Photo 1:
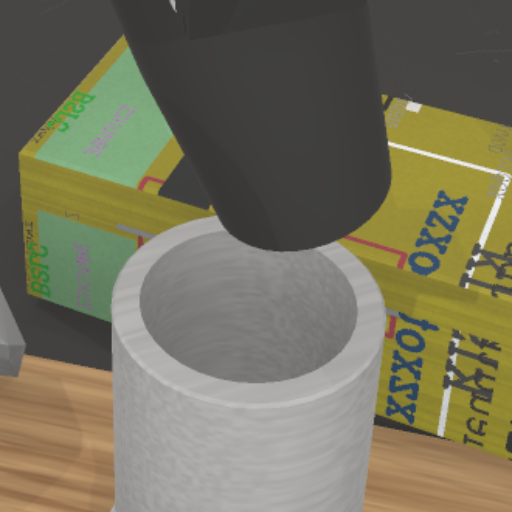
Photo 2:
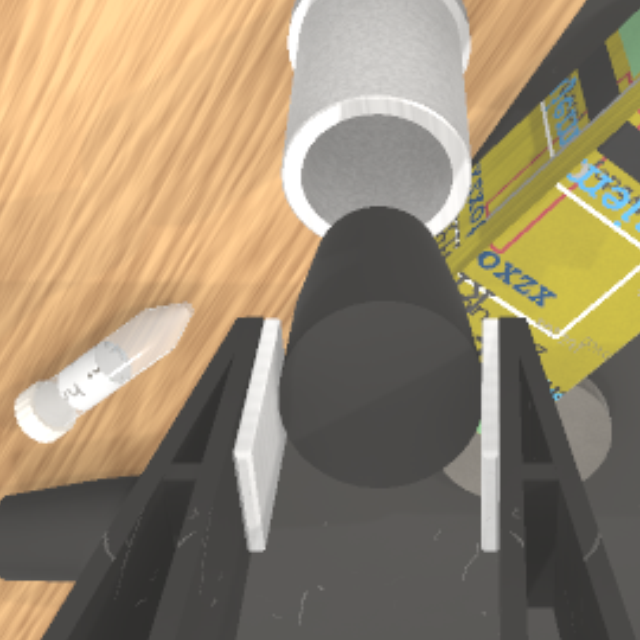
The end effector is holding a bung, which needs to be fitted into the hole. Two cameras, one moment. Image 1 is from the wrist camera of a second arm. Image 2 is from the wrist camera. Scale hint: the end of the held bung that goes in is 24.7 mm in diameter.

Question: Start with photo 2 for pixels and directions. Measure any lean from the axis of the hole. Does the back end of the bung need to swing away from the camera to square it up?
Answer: Yes
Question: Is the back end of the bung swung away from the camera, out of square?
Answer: No
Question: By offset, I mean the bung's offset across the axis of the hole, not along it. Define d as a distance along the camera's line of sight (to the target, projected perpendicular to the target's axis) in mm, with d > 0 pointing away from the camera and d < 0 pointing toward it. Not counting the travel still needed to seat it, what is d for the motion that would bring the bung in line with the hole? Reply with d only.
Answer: -5.8
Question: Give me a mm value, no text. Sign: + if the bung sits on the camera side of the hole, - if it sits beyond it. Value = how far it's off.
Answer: -5.8
